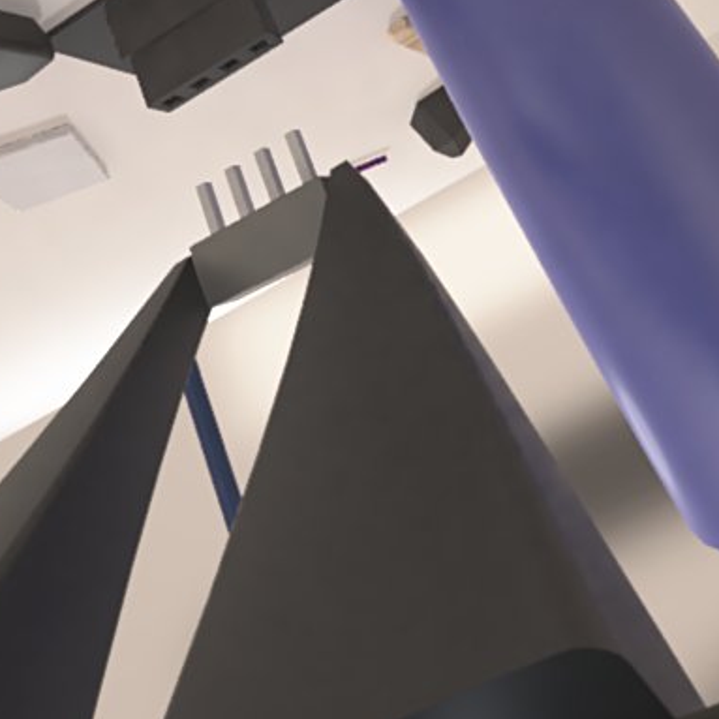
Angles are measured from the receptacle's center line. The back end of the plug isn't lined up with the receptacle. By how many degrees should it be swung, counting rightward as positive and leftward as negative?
+2°

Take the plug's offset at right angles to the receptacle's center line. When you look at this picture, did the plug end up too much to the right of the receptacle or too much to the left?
left

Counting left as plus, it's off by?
1 mm

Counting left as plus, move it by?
-1 mm

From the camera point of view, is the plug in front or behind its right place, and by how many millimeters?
In front, 3 mm
